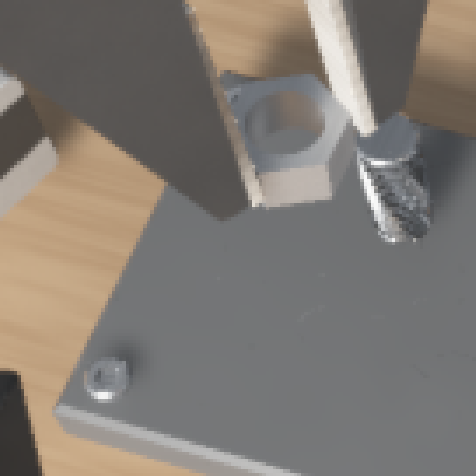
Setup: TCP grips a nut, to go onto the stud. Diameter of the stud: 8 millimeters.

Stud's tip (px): [386, 136]
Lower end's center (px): [292, 158]
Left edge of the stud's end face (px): [354, 143]
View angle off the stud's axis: 33.9°
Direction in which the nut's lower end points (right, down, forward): [-0.06, 0.51, 0.86]
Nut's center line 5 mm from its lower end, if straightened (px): [285, 134]
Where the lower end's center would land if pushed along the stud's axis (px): [301, 189]
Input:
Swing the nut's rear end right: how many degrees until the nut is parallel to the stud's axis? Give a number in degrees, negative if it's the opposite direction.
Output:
-3.3
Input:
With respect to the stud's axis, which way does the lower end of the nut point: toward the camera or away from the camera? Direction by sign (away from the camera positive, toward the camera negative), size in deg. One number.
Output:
-3.0
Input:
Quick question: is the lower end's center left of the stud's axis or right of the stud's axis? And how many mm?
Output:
11 mm left
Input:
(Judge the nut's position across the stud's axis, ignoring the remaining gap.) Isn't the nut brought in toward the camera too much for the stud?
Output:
Yes
